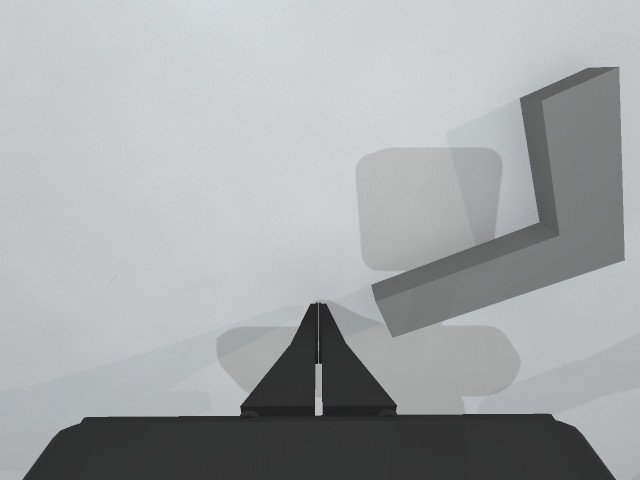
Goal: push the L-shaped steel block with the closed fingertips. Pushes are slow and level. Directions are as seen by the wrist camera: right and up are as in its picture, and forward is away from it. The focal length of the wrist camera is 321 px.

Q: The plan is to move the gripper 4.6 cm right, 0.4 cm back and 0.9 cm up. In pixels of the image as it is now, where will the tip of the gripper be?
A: (431, 286)

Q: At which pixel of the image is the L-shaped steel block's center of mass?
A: (514, 237)

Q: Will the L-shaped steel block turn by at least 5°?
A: Yes
